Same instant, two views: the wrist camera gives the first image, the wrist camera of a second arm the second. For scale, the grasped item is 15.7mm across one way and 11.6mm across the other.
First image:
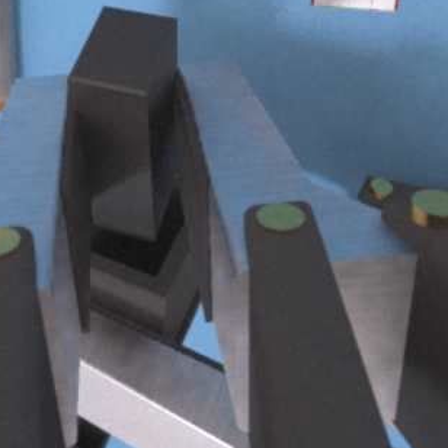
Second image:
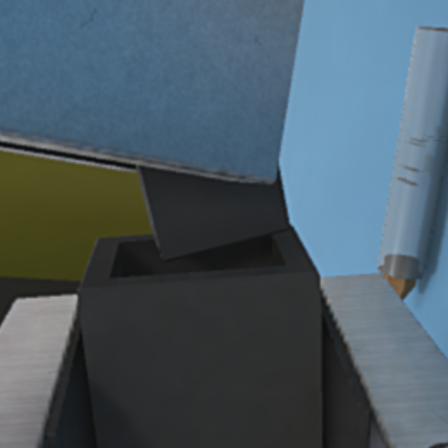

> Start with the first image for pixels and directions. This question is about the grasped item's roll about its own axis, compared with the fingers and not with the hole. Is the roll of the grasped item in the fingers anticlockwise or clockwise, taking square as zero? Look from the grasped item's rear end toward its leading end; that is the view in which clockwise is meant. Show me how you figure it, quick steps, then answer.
Across its leading end, its midline runs from (110, 194) to (164, 207)
Square in the fingers, that would run from (109, 203) to (165, 198)
So it's rolled about 22° clockwise
So: Clockwise

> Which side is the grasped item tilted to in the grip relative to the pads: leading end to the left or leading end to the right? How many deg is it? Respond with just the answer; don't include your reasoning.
0°

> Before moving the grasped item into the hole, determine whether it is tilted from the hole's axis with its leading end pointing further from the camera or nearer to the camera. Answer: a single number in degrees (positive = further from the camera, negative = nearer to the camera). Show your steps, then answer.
Leading end at (137, 200)
30 mm back along its center line: (128, 96)
If it were straight, that would be at (141, 78)
The difference has a component of 17.4 px nearer to the camera
At about 4.13 px/mm, that's 17.4 / 4.13 = 4.2 mm
Its rear end leans asin(4.2 / 30) = 8° that way, so its leading end points further from the camera
So: 8

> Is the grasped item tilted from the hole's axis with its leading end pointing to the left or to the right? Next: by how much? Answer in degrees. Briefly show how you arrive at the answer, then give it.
Leading end at (137, 200)
30 mm back along its center line: (128, 96)
If it were straight, that would be at (141, 78)
The difference has a component of 12.5 px to the left
At about 6.37 px/mm, that's 12.5 / 6.37 = 2.0 mm
Its rear end leans asin(2.0 / 30) = 4° that way, so its leading end points to the right
So: Right, 4°

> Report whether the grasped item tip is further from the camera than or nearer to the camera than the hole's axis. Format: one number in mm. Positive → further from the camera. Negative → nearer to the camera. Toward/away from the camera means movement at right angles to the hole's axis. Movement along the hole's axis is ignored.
3.4

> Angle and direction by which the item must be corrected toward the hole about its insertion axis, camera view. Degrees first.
7° clockwise

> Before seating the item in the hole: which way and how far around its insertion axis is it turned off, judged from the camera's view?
counterclockwise 7°
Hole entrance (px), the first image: (137, 219)
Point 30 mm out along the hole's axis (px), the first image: (142, 99)
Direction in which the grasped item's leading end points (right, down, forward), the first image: [0.06, 0.63, 0.78]
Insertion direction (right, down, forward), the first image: [-0.01, 0.73, 0.68]
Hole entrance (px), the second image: (196, 252)
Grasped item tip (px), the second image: (219, 236)
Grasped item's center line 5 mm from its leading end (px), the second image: (211, 197)
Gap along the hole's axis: 1.4 mm
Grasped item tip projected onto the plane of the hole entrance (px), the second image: (220, 247)
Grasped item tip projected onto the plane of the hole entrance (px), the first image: (136, 205)

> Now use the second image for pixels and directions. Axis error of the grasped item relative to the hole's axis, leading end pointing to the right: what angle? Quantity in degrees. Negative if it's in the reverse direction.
9

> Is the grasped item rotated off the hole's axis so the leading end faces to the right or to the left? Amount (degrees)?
Right, 9°
